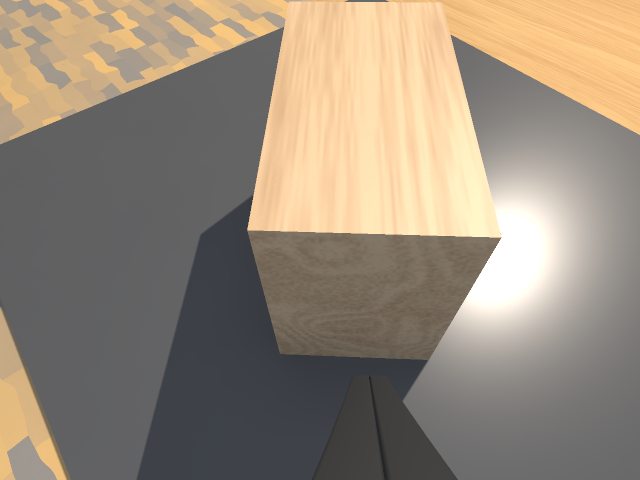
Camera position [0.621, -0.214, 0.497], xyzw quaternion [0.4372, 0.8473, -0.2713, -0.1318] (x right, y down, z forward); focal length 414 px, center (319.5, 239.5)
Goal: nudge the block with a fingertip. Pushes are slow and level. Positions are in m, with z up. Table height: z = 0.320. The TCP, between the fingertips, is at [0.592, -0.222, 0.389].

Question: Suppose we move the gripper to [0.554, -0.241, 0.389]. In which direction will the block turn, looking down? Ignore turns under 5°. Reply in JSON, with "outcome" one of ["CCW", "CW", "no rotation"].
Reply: {"outcome": "no rotation"}

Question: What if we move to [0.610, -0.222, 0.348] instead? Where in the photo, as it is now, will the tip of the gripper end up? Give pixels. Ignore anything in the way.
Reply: [325, 477]

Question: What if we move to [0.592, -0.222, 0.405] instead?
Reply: [374, 371]

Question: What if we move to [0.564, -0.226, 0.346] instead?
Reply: [388, 355]
